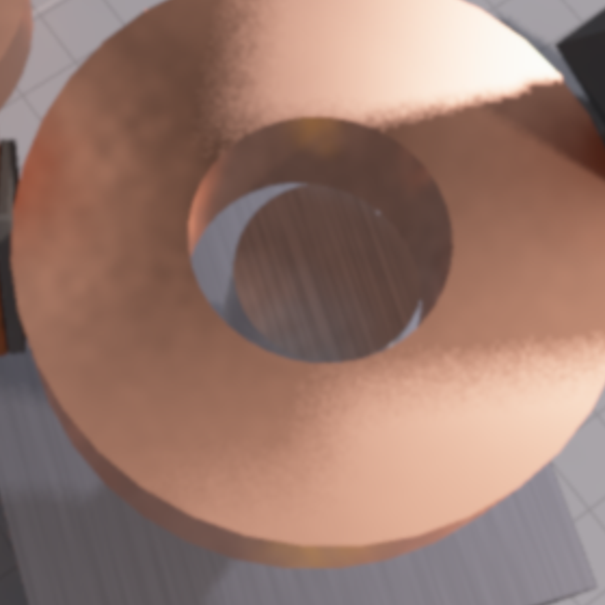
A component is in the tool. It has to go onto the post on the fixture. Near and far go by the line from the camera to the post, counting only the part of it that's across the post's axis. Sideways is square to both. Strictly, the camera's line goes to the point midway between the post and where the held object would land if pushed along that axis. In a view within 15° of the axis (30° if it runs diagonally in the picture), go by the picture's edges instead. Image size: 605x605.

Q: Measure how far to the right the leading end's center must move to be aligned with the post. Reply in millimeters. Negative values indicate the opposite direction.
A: 1.5
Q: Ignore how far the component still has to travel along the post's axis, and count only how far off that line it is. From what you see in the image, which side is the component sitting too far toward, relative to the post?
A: The left
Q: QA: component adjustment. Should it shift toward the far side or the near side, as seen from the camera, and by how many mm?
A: Far side, 7.0 mm
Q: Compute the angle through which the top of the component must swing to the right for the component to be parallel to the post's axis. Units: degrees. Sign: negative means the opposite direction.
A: 1
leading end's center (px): (302, 292)
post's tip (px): (328, 270)
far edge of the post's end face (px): (361, 189)
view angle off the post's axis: 21°
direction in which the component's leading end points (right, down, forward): [0.01, 0.29, 0.96]
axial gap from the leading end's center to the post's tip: 11.1 mm
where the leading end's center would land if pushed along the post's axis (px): (288, 330)
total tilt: 1°
